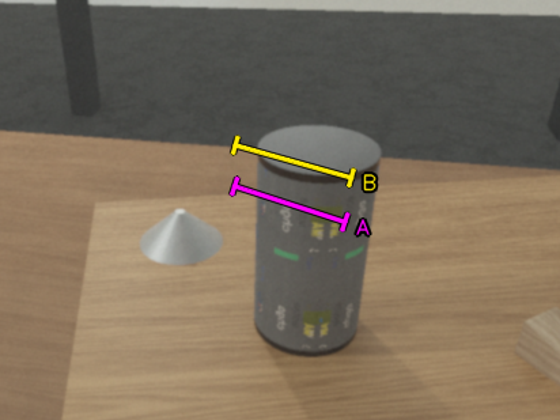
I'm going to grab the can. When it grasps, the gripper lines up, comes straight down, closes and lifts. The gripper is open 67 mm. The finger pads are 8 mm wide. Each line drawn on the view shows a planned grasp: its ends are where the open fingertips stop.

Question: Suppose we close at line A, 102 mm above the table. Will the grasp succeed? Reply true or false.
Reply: false
